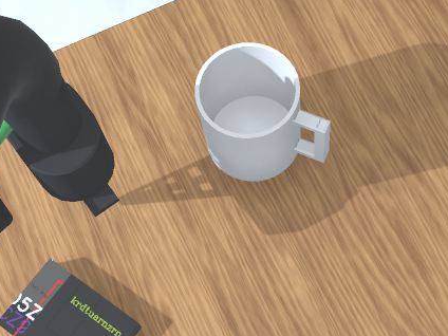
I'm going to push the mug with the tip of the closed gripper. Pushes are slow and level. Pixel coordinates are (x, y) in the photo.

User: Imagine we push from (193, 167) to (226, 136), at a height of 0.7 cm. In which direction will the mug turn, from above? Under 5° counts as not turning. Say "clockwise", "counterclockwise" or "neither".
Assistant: clockwise
